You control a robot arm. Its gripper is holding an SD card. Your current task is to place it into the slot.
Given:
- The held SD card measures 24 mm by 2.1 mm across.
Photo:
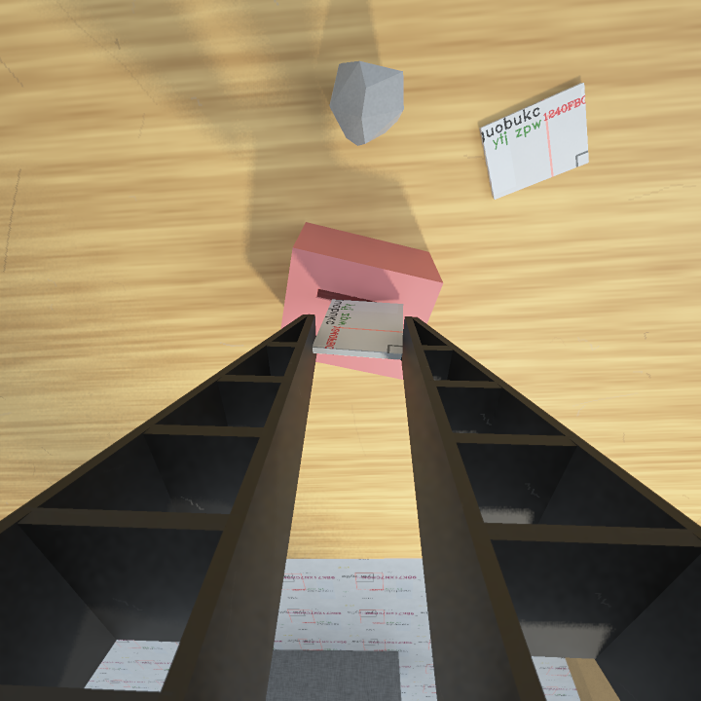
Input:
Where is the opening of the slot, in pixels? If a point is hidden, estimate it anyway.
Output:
(353, 301)

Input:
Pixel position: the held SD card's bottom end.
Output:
(367, 304)

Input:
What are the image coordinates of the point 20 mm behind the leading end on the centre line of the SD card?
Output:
(361, 332)

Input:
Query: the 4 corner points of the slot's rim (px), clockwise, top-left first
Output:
(318, 289), (389, 305), (387, 312), (316, 297)

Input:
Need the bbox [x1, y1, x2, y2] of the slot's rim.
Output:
[316, 289, 389, 312]

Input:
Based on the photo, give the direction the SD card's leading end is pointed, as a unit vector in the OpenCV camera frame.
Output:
[0.13, -0.51, 0.85]

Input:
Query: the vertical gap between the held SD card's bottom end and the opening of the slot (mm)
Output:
1.3 mm

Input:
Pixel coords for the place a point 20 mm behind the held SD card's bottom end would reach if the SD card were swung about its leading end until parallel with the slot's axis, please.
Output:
(367, 334)

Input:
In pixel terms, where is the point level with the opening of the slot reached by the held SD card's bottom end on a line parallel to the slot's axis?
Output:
(367, 302)

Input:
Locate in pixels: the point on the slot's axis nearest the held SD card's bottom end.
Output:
(353, 302)

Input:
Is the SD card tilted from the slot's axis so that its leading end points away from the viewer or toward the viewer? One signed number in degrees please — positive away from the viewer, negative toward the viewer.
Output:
2.2

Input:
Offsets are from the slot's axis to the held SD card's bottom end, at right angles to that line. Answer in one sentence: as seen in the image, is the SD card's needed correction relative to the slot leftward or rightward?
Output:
Its needed correction is leftward.

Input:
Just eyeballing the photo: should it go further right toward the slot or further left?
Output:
It should go further left.

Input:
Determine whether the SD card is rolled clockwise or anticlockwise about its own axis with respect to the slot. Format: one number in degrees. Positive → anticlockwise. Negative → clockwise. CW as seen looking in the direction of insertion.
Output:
12.6

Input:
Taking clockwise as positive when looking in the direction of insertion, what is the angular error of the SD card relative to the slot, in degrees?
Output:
-12.6°

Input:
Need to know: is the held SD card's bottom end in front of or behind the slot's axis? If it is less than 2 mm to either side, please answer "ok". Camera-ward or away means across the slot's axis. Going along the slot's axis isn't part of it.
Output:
ok

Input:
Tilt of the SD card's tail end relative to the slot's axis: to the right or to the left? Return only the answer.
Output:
Left

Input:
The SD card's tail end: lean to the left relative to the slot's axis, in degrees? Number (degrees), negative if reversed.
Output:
5.6
